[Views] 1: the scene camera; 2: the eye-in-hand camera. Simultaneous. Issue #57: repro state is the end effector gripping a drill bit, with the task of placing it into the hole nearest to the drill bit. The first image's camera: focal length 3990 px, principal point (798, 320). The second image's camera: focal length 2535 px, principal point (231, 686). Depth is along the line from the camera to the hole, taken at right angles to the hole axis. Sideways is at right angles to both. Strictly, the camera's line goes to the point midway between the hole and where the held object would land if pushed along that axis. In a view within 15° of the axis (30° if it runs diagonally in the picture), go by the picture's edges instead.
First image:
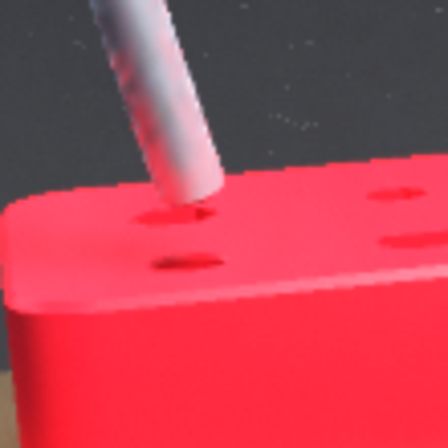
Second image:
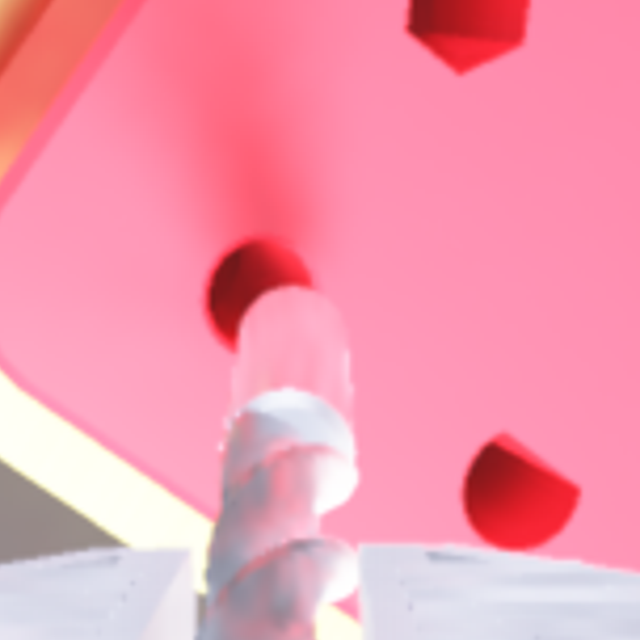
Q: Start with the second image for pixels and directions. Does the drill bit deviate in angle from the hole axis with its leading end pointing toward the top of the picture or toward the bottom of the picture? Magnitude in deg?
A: Up, 9°
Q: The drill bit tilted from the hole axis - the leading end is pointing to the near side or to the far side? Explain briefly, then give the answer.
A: Leading end at (293, 339)
50 mm back along its center line: (286, 487)
If it were straight, that would be at (526, 466)
The difference has a component of 188.1 px to the near side
At about 15.06 px/mm, that's 188.1 / 15.06 = 12.5 mm
Its rear end leans asin(12.5 / 50) = 14° that way, so its leading end points to the far side
=> Far side
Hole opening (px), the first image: (188, 261)
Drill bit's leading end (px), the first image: (193, 194)
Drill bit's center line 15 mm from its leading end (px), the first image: (156, 88)
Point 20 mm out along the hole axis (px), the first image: (173, 105)
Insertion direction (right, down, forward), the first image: [0.06, 0.97, 0.24]
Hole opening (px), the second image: (261, 297)
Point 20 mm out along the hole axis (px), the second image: (334, 334)
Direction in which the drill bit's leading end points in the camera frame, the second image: [0.03, -0.31, 0.95]
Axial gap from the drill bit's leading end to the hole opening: 8.8 mm
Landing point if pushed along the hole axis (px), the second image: (263, 322)
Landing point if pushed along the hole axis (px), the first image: (200, 263)
